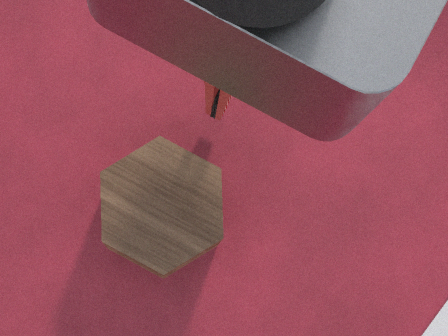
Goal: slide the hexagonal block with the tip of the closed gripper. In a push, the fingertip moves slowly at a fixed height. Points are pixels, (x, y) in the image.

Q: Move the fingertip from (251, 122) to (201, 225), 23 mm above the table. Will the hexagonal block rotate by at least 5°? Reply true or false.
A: true
